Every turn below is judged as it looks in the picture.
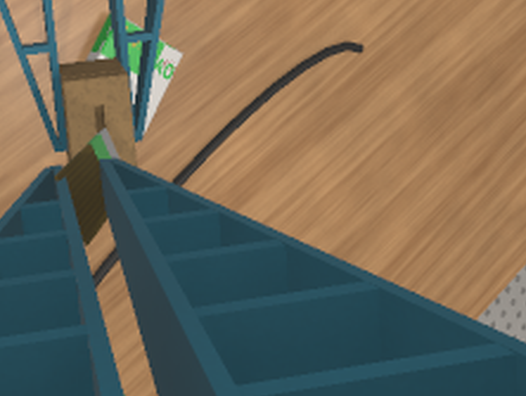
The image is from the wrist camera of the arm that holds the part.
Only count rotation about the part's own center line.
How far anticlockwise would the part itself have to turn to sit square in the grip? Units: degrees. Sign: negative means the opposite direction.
-19.4
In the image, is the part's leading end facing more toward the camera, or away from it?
away
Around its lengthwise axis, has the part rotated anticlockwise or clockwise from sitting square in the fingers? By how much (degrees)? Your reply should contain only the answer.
19.4° anticlockwise
